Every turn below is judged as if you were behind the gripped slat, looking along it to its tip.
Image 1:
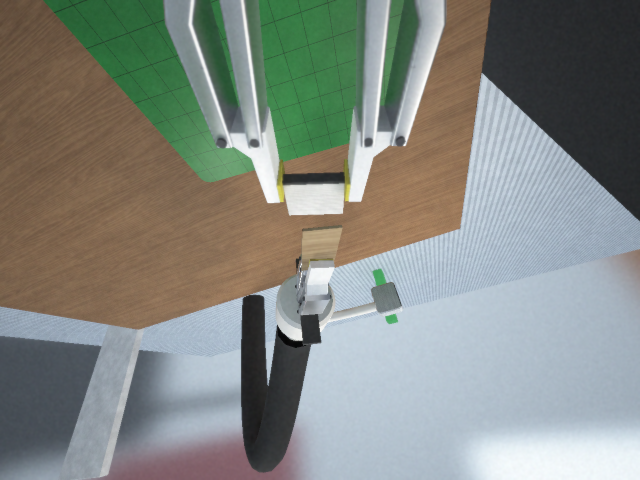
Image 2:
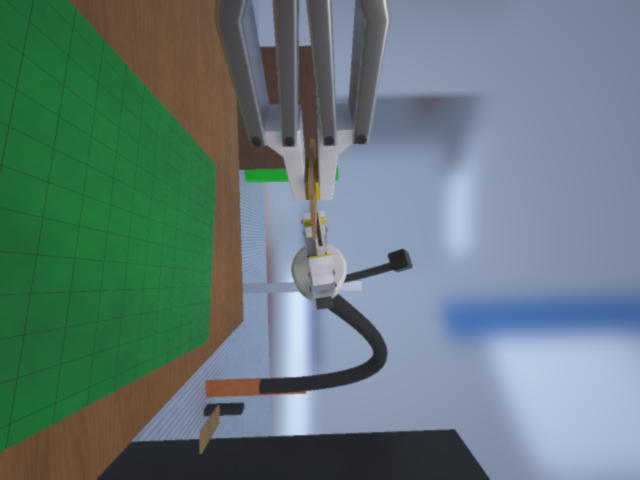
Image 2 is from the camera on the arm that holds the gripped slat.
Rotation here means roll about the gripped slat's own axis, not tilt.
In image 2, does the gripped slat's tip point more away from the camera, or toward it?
Away
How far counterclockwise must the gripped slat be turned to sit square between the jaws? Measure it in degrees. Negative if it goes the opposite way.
3
